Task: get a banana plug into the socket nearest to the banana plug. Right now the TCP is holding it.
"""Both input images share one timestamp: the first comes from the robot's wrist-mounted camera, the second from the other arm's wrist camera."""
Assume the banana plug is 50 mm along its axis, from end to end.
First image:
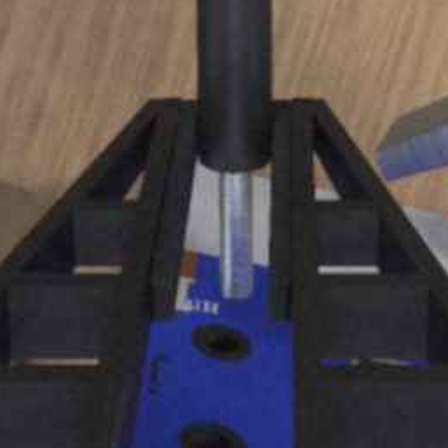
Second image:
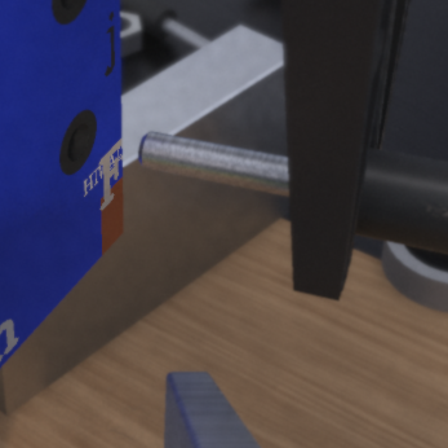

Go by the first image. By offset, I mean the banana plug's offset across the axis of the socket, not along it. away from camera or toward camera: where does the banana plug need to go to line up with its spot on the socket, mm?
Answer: away from camera, 2.6 mm

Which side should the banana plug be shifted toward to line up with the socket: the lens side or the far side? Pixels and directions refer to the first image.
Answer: the far side

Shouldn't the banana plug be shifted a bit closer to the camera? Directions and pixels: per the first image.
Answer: No

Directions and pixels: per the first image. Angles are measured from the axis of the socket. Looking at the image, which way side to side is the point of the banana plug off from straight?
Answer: Right
